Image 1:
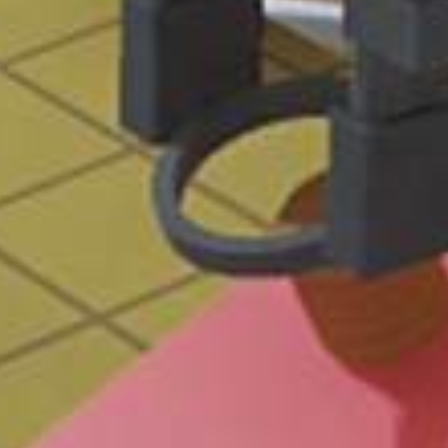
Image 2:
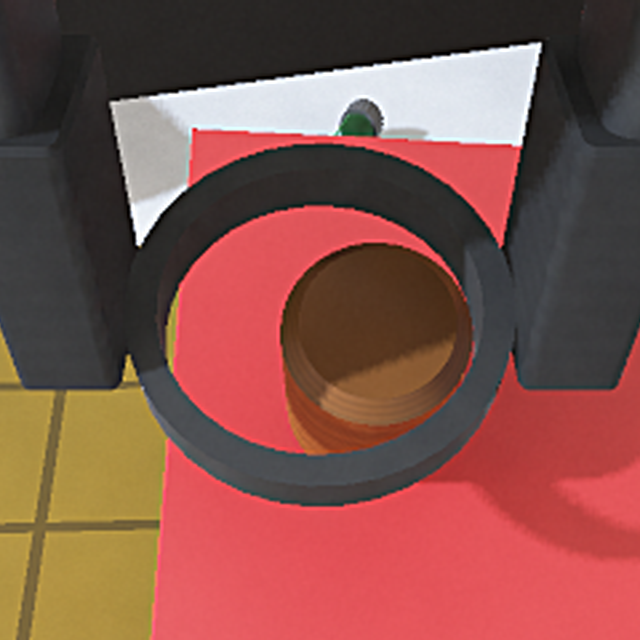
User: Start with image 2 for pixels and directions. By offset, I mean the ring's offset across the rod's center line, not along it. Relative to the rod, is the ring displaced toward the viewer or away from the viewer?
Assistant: Toward the viewer

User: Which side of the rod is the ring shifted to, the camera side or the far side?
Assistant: The camera side, 3.1 mm.

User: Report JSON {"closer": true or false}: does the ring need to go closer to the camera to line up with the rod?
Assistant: {"closer": false}

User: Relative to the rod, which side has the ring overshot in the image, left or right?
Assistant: Left

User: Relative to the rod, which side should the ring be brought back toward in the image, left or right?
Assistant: Right

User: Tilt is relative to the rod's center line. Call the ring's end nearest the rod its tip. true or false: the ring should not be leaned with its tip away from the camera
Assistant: false

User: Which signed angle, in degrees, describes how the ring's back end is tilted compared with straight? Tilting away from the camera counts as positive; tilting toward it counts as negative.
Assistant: +7°
